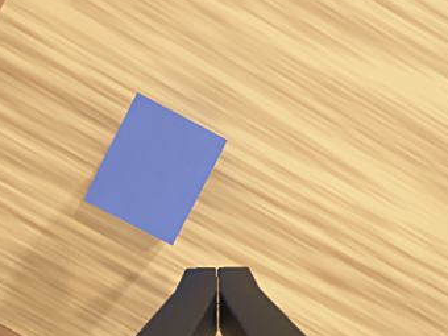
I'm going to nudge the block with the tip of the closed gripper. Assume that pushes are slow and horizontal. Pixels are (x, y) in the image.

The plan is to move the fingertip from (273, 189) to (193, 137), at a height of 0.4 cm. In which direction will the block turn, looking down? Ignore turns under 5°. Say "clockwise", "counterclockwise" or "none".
counterclockwise
